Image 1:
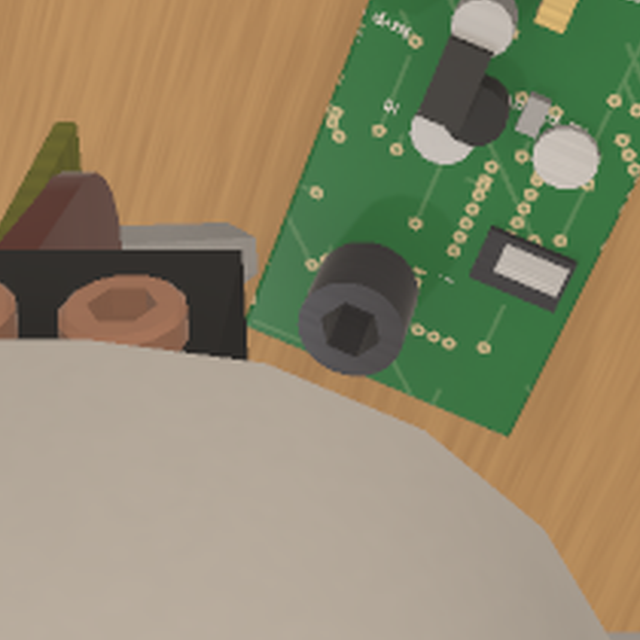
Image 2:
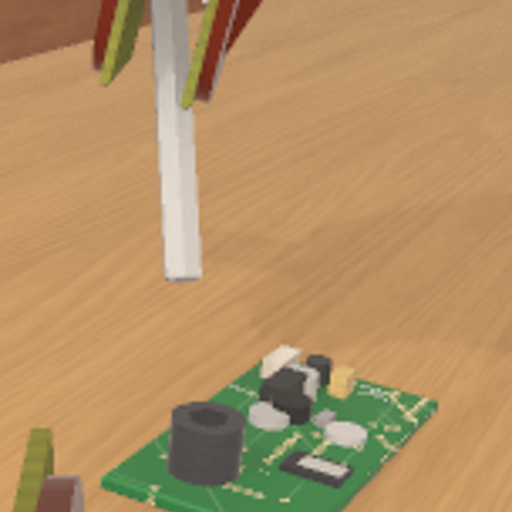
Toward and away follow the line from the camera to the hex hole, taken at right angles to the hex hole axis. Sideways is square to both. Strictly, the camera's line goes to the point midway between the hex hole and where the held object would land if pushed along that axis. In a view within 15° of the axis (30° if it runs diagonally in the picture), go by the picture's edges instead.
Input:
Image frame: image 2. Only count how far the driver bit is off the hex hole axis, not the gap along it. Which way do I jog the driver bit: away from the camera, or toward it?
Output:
toward
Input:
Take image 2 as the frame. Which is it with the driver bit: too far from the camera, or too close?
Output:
Too far from the camera, 18 mm.
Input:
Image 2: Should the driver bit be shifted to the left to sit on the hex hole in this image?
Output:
No
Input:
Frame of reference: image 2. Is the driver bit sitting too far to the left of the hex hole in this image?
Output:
Yes
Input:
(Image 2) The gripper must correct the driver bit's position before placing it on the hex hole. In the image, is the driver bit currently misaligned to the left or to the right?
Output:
To the left
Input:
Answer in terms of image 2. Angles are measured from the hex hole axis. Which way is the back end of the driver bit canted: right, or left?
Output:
It's canted left.
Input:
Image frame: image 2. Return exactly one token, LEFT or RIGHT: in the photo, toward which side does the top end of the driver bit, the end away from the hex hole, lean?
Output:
LEFT
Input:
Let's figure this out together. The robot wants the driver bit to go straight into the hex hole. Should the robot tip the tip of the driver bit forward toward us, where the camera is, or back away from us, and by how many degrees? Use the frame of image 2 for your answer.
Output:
Back away from us, 27 degrees.
